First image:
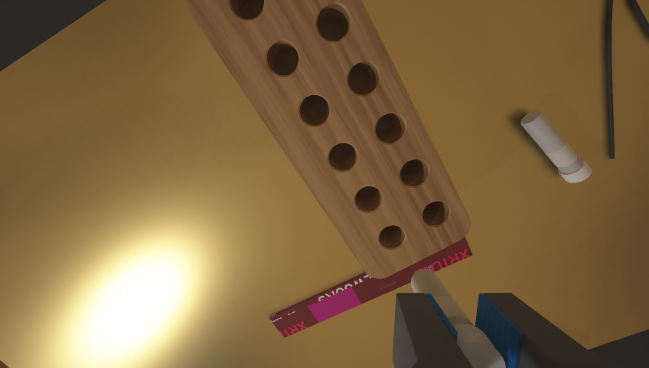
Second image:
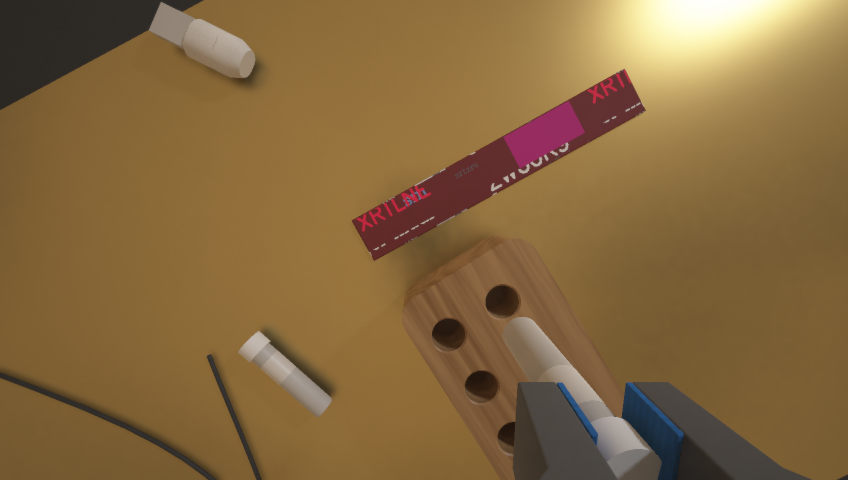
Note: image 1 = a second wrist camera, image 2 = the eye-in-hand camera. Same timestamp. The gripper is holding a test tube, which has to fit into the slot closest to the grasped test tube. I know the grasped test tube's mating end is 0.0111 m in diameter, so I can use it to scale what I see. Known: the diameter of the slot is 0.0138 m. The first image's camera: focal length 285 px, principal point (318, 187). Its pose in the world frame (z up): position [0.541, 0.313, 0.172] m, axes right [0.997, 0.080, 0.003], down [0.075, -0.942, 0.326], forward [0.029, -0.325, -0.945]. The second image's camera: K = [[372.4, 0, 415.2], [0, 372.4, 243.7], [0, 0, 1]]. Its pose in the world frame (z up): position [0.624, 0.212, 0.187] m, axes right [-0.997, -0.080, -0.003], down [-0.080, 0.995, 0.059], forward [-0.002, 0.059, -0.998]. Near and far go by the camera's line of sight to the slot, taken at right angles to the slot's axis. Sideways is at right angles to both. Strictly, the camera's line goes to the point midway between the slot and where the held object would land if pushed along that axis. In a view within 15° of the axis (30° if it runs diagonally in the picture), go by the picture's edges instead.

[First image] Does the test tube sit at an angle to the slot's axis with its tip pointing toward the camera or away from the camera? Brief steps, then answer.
If it were straight, the test tube would be seen about 42° from end-on
It's seen about 25° from end-on
Its rear end leans 42 - 25 = 17° toward the camera, so its tip points away from the camera
Final answer: Away
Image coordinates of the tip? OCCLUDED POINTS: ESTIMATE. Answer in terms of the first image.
(424, 281)
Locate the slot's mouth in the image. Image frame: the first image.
(392, 237)
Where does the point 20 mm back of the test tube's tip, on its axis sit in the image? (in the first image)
(438, 305)
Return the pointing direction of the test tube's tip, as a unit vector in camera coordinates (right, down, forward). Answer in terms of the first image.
[0.13, -0.08, 0.99]
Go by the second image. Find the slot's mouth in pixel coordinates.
(502, 302)
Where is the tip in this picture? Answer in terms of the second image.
(518, 331)
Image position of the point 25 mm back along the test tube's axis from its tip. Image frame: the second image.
(558, 385)
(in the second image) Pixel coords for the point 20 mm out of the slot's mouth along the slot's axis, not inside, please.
(515, 314)
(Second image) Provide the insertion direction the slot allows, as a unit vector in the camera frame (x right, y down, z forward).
[0.00, -0.06, 1.00]
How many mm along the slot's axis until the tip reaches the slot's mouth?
37.9 mm
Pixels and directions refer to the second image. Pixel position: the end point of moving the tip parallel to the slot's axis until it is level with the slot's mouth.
(493, 304)
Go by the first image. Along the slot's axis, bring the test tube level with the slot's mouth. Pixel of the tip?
(399, 236)
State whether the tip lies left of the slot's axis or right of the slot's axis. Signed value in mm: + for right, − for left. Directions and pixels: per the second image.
-3.6
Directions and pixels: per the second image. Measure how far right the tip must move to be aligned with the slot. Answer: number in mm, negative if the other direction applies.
3.6
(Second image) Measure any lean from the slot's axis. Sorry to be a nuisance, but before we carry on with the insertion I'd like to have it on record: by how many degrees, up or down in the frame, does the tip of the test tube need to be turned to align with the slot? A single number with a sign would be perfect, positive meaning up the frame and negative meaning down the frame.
-14°
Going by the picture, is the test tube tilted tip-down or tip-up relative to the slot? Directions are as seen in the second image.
tip-up
